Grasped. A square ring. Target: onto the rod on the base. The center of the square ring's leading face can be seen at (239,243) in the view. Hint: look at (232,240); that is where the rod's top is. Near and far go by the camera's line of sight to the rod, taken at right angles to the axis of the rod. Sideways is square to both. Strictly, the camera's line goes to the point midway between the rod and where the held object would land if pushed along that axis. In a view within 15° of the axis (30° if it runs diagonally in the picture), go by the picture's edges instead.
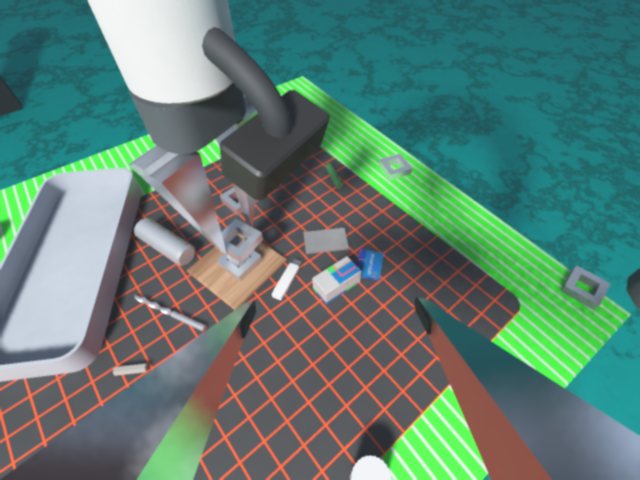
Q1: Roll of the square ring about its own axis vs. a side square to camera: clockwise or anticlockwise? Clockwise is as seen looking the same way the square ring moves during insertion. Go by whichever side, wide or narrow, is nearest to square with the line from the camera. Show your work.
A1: Across its bottom, its midline runs from (227,255) to (250,232)
Square to the camera, that would run from (222,248) to (256,238)
So it's rolled about 35° anticlockwise
Answer: anticlockwise
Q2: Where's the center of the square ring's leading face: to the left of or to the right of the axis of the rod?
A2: right
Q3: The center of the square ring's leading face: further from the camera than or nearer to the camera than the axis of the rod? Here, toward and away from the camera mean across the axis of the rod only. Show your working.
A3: Bottom at (239,243), rod at (232,240)
Gap along the axis ≈ 3.3 mm
Pushed straight on, it lands at (240,245)
Its miss has a component of 7.4 px nearer to the camera
Scale that way ≈ 0.87 px/mm
Offset = 7.4 / 0.87 = 8.5 mm
Answer: nearer
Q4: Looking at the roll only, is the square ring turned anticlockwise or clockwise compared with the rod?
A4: anticlockwise
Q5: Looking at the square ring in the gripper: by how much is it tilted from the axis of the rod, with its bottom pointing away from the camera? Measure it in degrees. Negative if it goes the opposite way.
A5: 0
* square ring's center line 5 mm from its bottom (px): (238,240)
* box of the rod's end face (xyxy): [221, 231, 244, 249]
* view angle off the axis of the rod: 40°
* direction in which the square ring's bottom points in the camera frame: [0.01, 0.60, 0.80]
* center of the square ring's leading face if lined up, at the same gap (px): (231,238)
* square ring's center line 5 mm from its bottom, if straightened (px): (238,240)
